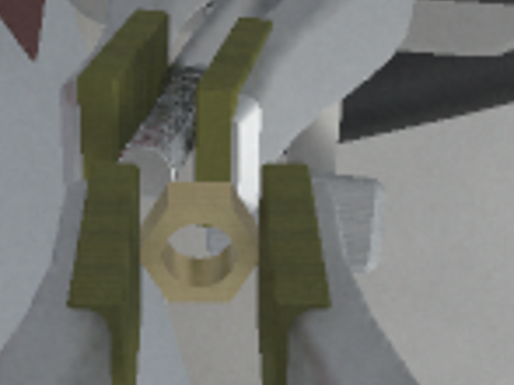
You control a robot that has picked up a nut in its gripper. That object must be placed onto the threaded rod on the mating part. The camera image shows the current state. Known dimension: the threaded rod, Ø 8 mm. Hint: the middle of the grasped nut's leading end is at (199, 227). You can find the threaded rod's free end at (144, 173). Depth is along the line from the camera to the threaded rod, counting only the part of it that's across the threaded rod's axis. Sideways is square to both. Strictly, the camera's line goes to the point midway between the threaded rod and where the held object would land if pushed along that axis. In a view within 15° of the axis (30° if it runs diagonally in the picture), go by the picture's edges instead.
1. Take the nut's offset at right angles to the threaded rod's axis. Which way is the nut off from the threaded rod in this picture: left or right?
right

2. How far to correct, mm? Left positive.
9.4 mm

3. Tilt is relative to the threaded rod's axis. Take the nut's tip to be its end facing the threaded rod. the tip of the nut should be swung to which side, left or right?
right

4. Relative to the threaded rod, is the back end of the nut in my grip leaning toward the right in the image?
Yes
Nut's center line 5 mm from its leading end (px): (199, 248)
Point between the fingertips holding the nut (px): (199, 239)
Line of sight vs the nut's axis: 28.9 degrees
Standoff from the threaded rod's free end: 11.2 mm
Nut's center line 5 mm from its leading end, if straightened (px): (190, 246)
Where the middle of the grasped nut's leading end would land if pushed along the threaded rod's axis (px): (218, 189)
